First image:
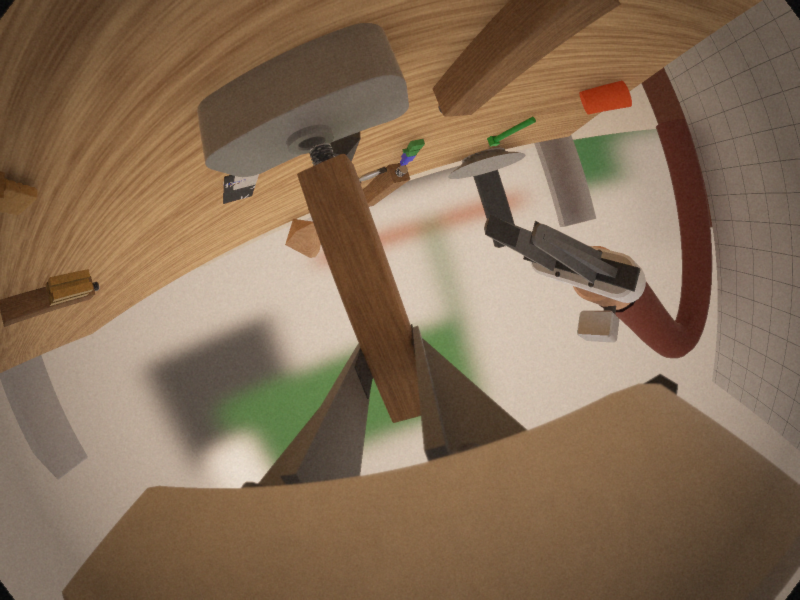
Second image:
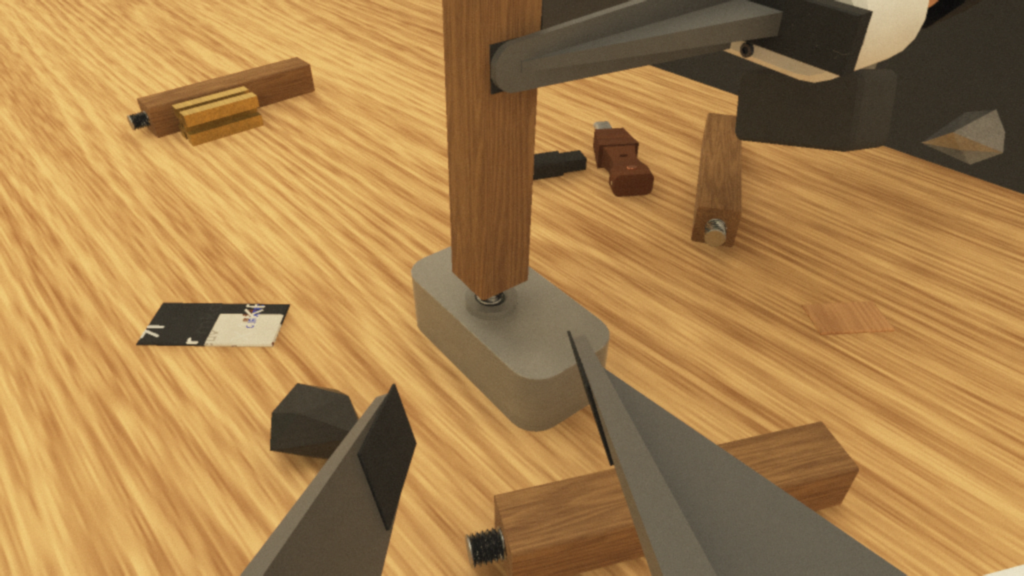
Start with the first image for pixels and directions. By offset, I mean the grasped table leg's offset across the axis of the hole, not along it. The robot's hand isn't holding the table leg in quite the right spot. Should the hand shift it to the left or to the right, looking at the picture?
It should shift it to the left.
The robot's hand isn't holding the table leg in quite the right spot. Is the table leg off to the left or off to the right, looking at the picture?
It's off to the right.
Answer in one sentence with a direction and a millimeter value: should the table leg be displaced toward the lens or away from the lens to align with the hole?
It should be displaced 2 mm toward the lens.
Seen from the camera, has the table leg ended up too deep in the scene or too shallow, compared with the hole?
Too deep
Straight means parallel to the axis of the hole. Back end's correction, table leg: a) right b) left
b
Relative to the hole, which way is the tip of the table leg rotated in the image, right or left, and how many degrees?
Left, 2 degrees
